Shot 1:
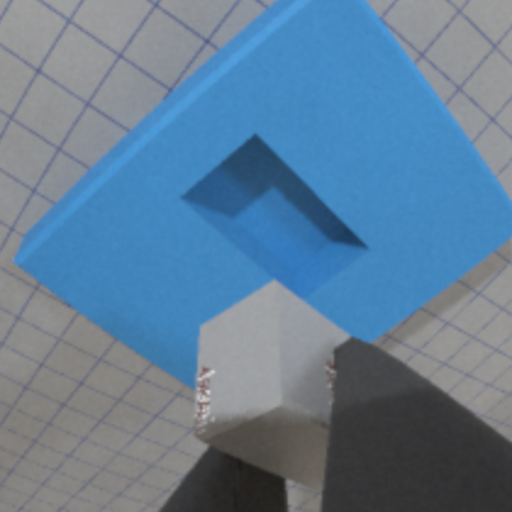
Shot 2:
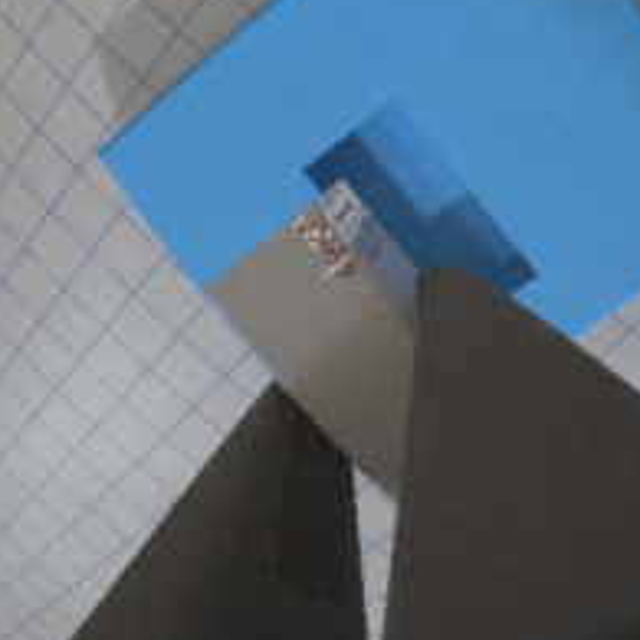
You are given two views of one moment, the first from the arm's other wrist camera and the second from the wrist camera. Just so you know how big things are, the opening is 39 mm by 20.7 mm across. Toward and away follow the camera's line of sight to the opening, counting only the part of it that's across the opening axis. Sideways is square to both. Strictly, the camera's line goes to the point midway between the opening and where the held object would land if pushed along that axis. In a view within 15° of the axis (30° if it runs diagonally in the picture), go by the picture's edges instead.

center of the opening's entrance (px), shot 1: [280, 225]

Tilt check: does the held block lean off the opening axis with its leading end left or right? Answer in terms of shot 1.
right

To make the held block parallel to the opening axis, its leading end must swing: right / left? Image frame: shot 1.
left
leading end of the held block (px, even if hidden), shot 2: [382, 318]
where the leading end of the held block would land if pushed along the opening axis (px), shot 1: [279, 224]
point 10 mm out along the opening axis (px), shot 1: [286, 252]
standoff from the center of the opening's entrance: 38 mm

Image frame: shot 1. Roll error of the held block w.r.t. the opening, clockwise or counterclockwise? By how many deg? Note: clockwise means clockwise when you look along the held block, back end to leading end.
1° counterclockwise
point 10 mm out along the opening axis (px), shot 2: [411, 243]
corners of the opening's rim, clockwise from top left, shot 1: [179, 197], [255, 132], [370, 249], [300, 301]
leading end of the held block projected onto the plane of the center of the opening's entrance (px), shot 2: [421, 225]

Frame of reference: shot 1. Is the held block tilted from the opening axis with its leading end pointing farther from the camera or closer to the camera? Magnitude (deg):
6° closer

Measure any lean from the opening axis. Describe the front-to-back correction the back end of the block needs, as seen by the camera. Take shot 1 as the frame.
Leaning toward the camera
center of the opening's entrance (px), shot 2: [419, 224]
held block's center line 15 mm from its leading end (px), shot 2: [370, 362]

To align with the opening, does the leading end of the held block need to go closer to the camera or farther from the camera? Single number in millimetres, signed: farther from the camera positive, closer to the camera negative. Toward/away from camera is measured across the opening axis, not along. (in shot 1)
0
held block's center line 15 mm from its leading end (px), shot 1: [318, 432]
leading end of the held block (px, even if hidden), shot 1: [309, 350]
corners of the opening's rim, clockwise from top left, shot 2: [301, 169], [395, 97], [539, 275], [442, 340]
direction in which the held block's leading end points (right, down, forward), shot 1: [-0.08, -0.53, 0.85]

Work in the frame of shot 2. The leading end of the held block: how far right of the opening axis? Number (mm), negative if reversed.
0
